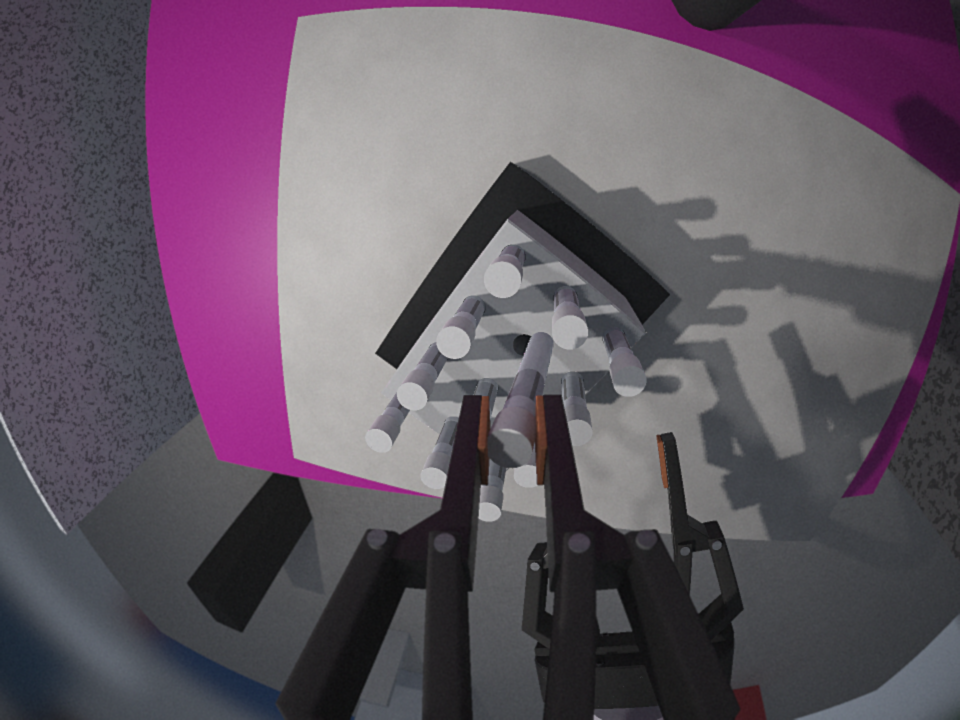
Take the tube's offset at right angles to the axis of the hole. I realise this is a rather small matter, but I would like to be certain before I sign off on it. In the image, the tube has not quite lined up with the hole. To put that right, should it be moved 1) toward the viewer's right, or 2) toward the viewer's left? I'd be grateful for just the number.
2
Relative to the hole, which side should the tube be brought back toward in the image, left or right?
Left
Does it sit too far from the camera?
No.
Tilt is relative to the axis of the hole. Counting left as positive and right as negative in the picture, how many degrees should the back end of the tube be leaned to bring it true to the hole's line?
-5°
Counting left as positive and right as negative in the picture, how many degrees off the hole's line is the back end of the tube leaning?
5°
